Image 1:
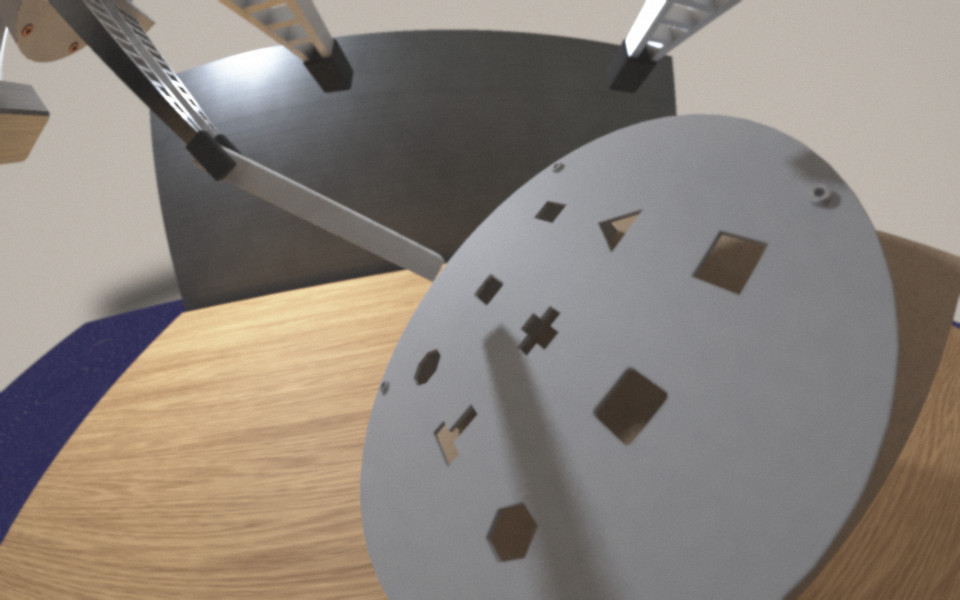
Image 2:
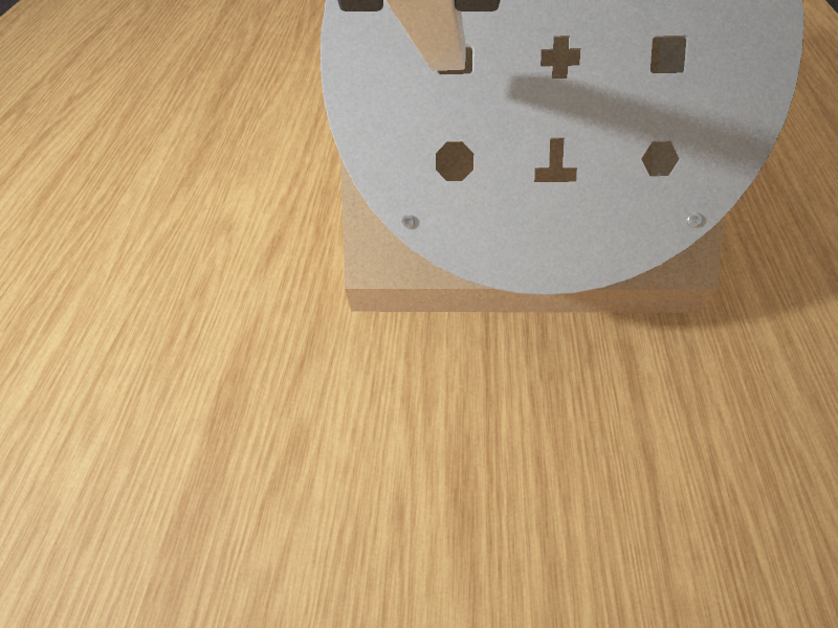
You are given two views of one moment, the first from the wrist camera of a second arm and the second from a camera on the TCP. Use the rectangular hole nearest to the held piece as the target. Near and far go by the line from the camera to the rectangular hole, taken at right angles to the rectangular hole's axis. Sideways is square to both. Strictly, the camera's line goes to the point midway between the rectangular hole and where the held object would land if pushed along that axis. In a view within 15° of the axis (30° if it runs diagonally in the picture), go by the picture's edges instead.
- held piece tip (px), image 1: [436, 268]
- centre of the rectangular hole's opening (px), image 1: [488, 289]
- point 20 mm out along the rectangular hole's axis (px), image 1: [447, 257]
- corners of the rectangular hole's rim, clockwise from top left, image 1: [490, 274], [503, 283], [486, 305], [474, 294]
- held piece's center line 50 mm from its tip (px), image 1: [306, 203]
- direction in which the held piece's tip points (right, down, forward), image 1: [0.83, 0.41, 0.39]
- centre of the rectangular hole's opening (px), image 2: [455, 60]
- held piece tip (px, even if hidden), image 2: [447, 56]
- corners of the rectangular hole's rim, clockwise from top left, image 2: [438, 46], [472, 45], [472, 73], [438, 74]
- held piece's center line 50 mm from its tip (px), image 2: [435, 22]
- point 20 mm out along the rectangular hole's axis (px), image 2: [456, 38]
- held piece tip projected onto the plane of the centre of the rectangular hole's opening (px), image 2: [447, 75]
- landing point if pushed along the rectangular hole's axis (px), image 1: [476, 298]

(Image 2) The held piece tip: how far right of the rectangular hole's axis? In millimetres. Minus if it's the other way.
-2.7

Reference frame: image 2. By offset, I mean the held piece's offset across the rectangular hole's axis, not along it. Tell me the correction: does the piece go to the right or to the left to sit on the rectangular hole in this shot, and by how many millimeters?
To the right, 2.7 millimeters

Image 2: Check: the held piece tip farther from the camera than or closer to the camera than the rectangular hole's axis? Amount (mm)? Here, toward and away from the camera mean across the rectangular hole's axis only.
closer, 5.4 mm

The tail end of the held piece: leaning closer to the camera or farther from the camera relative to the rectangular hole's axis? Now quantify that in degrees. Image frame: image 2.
closer, 10.2°

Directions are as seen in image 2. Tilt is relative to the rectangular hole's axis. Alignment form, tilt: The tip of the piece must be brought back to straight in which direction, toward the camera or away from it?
The tip must be brought back 10.2° toward the camera.

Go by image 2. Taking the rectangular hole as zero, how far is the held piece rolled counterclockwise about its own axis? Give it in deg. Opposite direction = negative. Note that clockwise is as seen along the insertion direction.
0.0

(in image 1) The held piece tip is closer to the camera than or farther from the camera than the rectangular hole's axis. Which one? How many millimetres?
farther, 3.0 mm
